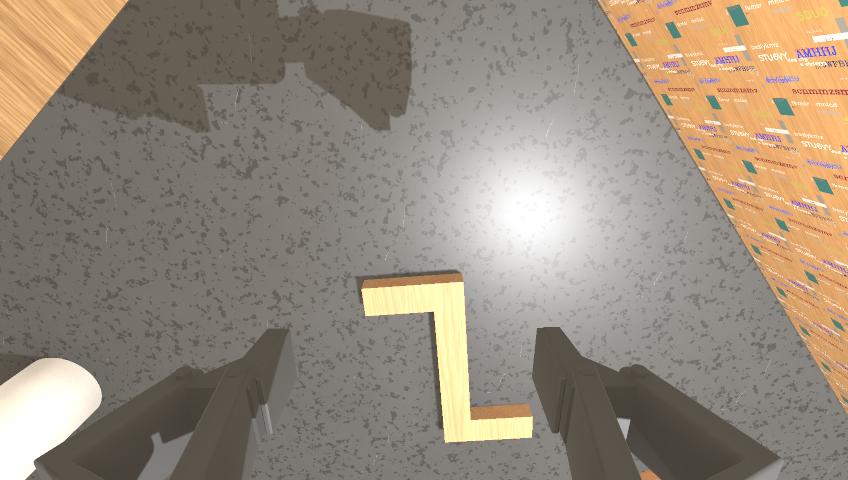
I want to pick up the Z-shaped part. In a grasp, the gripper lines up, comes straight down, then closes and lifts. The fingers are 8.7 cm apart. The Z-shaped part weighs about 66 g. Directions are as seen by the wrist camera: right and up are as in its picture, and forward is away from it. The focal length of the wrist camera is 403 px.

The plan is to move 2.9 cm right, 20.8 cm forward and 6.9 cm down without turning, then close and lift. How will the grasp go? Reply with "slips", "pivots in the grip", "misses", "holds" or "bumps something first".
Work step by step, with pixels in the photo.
Open fingertips: (403, 365) and (502, 364)
Their height above the table: 1.0 cm
Way in: clear.
The fingers overlap it by 0.6 cm from their tips.
Width at the pads: 2.6 cm
Once gripped, the pads press on it head-on.
Weight: about 66 g
Center of mass: (452, 363), 0.1 cm horizontally from the middle of where it's gripped
The pads can hold that.
Answer: holds
